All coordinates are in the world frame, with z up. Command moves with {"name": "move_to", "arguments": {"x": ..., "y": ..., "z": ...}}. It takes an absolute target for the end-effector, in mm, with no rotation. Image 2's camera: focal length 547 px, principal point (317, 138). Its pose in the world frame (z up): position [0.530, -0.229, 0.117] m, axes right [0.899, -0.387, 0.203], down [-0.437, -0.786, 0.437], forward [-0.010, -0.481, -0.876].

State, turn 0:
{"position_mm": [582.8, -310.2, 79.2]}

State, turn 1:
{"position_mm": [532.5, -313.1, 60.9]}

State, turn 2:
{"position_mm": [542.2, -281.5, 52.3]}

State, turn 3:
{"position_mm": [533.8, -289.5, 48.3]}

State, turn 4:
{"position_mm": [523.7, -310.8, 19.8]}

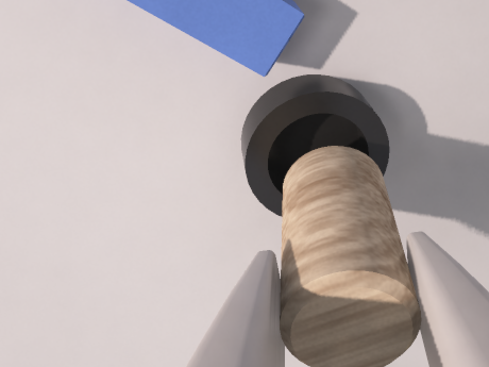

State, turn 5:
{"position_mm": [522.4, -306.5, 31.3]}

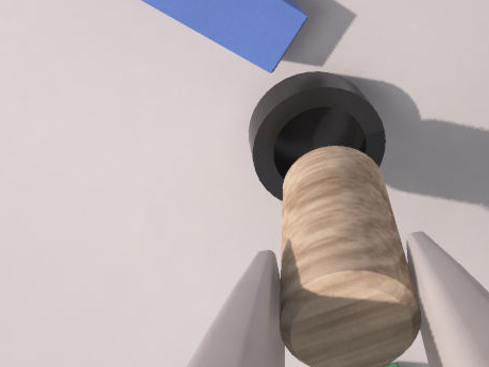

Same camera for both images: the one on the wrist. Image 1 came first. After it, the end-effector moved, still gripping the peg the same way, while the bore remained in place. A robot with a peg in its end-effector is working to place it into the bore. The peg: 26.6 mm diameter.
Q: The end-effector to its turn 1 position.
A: {"name": "move_to", "arguments": {"x": 532.5, "y": -313.1, "z": 60.9}}
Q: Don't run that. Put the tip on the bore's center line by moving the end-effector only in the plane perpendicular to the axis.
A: {"name": "move_to", "arguments": {"x": 523.4, "y": -302.9, "z": 31.3}}
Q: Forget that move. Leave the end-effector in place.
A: {"name": "move_to", "arguments": {"x": 522.4, "y": -306.5, "z": 31.3}}
